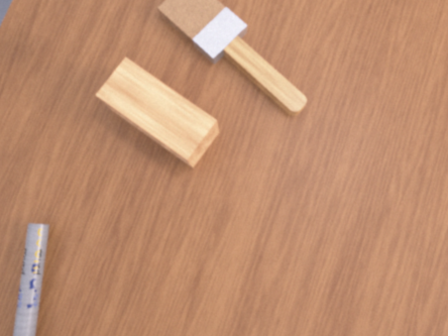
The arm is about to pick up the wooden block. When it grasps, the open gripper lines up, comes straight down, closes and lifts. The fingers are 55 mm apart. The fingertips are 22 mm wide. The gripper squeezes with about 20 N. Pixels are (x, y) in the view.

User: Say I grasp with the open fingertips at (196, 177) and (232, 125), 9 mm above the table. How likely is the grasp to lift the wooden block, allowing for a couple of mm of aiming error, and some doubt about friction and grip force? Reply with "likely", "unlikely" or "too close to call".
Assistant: too close to call
